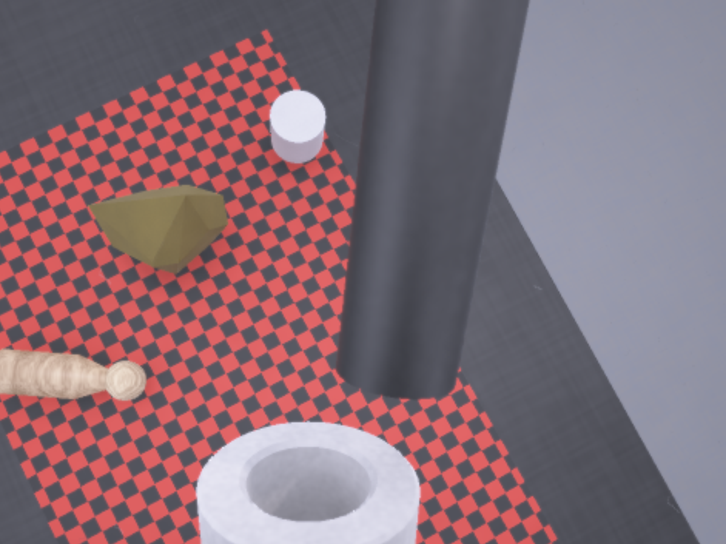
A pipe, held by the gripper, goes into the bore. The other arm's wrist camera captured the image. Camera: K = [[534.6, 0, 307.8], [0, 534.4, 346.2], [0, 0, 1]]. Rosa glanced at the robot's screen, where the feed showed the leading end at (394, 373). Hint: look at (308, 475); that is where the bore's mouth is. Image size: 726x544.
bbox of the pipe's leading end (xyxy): [335, 352, 455, 399]
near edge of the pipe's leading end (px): (399, 398)
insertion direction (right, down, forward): [0.00, 0.93, 0.37]
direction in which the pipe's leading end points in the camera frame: [-0.08, 0.94, 0.33]
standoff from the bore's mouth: 8.5 mm
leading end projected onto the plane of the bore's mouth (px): (389, 452)
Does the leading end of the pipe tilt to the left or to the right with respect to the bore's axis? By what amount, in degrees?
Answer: left, 5°
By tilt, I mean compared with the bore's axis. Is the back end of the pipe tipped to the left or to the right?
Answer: right
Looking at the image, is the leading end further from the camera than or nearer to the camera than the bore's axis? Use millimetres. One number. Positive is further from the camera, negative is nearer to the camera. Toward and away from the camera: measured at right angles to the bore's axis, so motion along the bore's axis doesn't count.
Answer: 4.4
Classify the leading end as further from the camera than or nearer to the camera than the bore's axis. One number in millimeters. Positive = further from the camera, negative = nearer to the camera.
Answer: 4.4
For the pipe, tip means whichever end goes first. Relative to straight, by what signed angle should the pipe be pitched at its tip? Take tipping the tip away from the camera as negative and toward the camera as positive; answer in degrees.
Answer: -3°
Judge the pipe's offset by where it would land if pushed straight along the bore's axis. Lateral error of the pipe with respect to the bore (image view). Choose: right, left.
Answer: Right
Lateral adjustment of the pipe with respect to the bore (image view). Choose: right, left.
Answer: Left
